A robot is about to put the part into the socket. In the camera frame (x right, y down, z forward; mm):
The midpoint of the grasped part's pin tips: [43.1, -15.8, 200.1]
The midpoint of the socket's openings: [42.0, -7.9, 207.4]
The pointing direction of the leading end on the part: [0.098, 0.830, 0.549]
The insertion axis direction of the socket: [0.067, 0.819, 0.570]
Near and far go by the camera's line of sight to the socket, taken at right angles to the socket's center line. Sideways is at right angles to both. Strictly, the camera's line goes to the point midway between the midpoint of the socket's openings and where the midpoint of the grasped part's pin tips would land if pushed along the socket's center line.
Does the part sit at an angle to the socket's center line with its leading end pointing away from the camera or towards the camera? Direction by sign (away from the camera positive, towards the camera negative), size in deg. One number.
-1
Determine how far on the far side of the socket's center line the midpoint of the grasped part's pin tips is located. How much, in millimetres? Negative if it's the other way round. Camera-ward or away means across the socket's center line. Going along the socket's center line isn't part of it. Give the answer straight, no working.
-1
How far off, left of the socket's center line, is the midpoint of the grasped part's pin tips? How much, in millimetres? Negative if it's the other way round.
-2
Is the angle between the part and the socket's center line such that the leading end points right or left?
Right
